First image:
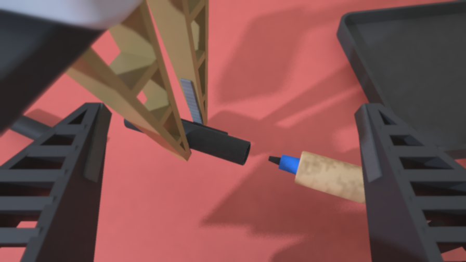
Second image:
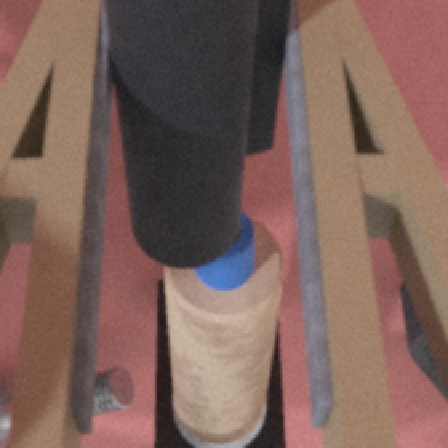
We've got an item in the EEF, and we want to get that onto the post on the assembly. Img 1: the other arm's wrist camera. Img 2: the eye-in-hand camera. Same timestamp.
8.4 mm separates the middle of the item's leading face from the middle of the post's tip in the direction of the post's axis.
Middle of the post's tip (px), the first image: x=268, y=158
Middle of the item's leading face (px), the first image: x=247, y=153
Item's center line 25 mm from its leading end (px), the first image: x=192, y=136
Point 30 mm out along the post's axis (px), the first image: x=205, y=139
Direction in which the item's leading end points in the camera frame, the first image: [0.94, 0.28, -0.21]
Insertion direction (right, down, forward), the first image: [0.94, 0.26, -0.23]
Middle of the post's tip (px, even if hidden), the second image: x=226, y=208
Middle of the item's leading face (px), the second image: x=185, y=219
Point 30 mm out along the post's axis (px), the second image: x=232, y=21
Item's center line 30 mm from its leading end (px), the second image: x=181, y=19
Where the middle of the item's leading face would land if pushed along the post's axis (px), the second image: x=187, y=260
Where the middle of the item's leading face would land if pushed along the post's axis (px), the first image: x=266, y=159
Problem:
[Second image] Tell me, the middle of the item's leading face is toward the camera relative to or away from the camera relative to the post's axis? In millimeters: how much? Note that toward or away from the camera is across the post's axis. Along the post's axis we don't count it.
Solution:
Toward, 6.0 mm
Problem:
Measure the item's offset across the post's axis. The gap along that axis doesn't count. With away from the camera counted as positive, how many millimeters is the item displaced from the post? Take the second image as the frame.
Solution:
-6.0 mm
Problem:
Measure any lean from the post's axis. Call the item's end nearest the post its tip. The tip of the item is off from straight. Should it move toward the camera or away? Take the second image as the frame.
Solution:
toward
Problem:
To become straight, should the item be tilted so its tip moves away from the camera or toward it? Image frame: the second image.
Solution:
It should be tilted so its tip moves toward the camera.
